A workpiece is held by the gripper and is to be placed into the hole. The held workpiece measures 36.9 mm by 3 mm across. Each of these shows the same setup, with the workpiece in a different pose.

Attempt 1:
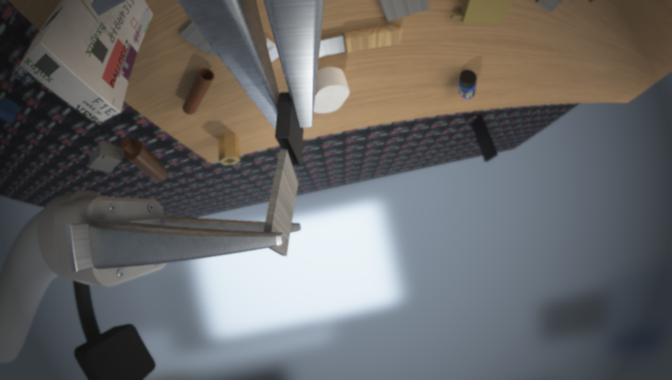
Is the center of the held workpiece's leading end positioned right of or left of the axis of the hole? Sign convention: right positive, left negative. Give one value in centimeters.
0.0

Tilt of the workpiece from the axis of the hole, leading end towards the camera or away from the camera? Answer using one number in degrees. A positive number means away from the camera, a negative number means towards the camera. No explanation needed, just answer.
+9

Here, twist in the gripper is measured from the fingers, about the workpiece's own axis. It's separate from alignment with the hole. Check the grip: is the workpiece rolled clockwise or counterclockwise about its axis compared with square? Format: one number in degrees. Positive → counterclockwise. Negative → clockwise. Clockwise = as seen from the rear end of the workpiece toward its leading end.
+2

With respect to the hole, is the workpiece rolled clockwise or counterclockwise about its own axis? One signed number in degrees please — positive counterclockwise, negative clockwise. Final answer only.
0
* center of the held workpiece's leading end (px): (290, 167)
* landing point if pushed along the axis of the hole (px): (291, 155)
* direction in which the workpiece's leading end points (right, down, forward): [0.10, -0.92, 0.37]

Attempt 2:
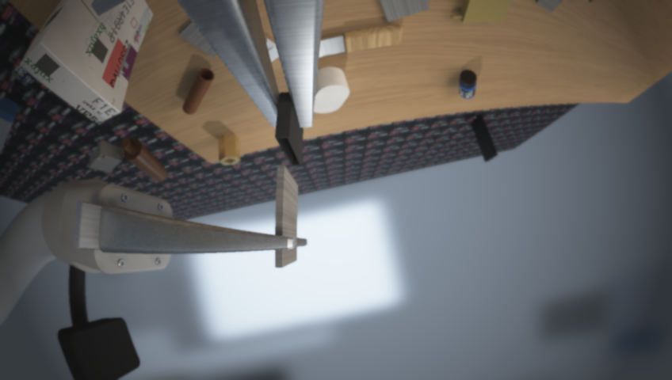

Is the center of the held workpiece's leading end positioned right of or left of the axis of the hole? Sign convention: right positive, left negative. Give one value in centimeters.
0.0

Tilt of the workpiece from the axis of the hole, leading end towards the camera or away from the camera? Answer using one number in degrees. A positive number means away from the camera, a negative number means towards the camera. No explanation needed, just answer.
0

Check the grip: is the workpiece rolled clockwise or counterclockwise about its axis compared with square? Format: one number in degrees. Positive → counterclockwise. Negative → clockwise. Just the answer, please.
0

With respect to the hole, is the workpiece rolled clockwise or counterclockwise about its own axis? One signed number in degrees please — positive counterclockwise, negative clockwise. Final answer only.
0
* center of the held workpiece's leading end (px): (289, 176)
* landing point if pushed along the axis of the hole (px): (290, 153)
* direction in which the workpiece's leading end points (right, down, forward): [-0.01, -0.98, 0.20]

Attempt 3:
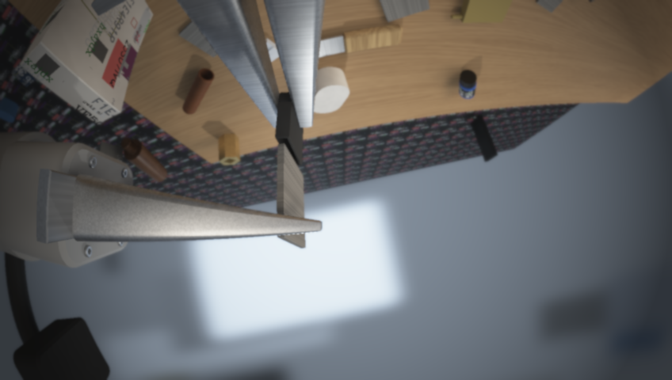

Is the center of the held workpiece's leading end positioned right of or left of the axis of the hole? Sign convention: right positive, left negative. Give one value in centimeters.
+0.1

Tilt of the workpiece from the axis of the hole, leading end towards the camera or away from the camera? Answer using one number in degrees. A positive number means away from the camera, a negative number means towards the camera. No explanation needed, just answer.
+9

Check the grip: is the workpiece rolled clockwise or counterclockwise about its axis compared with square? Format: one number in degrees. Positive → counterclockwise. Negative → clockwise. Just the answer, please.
+29

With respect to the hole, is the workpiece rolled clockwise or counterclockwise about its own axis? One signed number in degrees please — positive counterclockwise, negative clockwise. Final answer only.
+6
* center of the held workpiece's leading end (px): (292, 161)
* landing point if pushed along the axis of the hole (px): (292, 156)
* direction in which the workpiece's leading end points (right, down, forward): [-0.08, -0.93, 0.35]

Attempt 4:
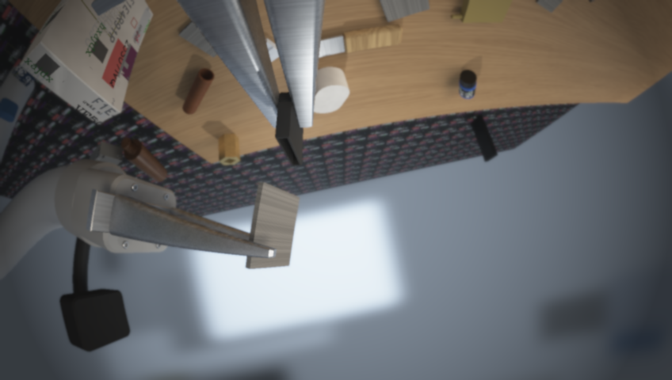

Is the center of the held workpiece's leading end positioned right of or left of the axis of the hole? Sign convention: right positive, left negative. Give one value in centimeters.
-0.4

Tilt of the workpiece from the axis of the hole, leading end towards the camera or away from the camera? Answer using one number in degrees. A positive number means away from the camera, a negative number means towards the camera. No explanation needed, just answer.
-3

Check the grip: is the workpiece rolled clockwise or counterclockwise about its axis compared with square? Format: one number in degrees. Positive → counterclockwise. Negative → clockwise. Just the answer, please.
+20

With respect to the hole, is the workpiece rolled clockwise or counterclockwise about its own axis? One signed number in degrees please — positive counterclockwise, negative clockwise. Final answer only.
+20
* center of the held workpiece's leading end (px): (281, 190)
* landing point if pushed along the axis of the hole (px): (282, 162)
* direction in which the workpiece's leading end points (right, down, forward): [0.14, -0.97, 0.19]

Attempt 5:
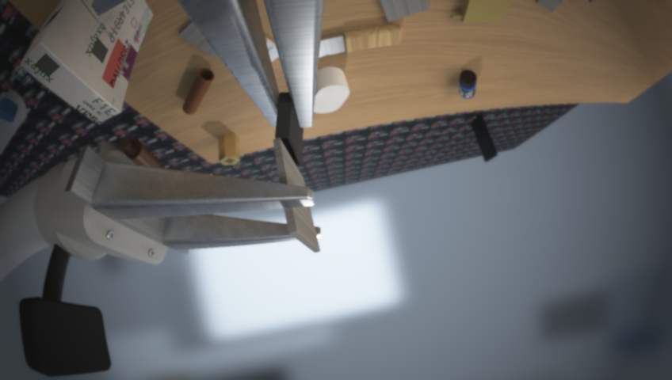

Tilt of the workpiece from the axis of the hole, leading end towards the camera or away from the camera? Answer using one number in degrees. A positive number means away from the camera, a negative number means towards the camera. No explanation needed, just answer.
+18

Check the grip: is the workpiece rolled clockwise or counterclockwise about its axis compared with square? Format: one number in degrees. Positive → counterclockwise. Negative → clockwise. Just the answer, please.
+9

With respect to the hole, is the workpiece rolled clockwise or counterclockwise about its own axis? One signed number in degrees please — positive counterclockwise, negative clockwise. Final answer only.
+7
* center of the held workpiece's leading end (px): (289, 160)
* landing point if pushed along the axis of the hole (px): (290, 151)
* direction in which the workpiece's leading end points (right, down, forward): [-0.25, -0.86, 0.45]

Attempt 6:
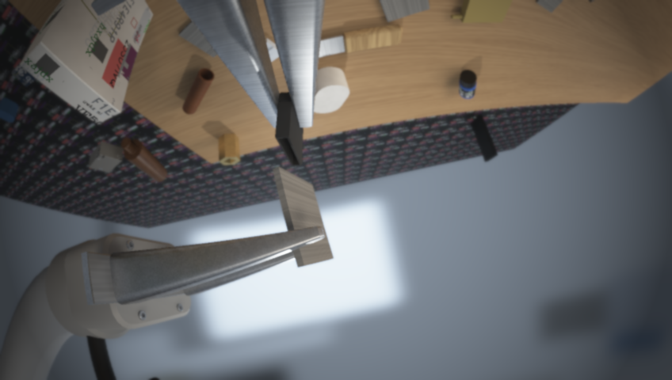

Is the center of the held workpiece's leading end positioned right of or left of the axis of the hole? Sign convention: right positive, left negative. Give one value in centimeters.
+0.3

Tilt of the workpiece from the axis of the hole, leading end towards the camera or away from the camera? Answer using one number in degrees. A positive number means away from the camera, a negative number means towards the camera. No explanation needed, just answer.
+8

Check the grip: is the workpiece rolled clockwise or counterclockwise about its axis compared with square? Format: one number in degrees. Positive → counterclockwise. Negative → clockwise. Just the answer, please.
+17

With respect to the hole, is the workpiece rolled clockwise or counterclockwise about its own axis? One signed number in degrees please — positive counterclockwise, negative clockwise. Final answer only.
+17
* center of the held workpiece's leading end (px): (294, 177)
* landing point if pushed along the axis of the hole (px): (295, 153)
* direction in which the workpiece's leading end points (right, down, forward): [-0.29, -0.92, 0.27]

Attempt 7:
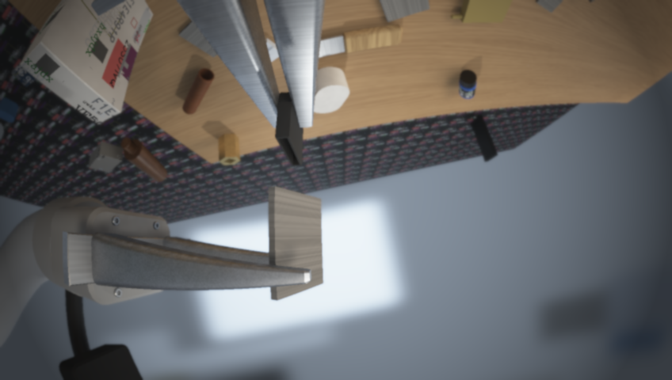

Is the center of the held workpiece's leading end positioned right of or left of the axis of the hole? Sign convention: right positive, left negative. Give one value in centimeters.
+0.4

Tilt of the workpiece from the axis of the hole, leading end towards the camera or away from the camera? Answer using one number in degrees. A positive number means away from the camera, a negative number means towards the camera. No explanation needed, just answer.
-1

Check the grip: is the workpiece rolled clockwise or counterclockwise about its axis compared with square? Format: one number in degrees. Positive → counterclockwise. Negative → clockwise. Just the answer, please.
+24

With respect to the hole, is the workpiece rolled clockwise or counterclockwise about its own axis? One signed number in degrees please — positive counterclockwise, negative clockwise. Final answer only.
+24
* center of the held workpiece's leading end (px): (298, 193)
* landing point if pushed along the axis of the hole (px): (300, 144)
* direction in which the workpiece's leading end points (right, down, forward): [-0.03, -0.98, 0.18]
